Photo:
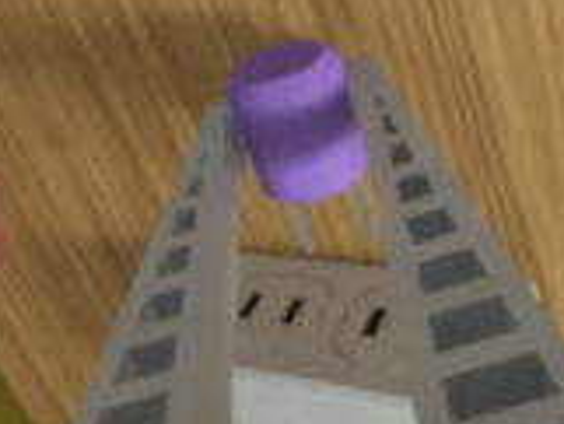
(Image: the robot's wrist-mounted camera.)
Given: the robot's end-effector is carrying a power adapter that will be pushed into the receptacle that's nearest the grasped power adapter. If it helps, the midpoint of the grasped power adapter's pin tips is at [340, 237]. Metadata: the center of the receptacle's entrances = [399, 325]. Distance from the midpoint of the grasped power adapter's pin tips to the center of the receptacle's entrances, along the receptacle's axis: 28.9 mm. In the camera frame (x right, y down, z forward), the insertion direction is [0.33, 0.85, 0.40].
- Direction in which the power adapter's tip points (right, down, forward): [0.29, 0.87, 0.39]

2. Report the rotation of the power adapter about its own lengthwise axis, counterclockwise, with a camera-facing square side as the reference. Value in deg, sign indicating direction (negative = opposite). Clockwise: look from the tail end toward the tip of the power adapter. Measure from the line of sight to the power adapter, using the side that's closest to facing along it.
-8
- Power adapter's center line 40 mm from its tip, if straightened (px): [274, 74]
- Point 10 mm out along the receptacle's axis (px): [386, 292]

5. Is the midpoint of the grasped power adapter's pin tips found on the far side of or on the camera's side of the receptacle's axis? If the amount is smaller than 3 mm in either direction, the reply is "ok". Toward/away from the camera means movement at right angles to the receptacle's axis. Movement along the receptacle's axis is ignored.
ok
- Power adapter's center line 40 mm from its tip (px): [281, 70]
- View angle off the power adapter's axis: 54 degrees

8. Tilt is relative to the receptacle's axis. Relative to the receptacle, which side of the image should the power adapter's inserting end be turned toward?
Right

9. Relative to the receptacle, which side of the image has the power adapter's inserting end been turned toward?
Left

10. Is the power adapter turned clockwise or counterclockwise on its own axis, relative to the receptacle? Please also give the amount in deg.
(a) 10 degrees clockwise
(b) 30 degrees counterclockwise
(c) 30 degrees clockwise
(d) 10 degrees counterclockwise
b

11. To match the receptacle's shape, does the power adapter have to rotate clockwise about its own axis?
Yes
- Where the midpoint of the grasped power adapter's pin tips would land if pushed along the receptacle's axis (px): [380, 338]
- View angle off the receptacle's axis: 47 degrees
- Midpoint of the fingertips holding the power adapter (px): [294, 94]
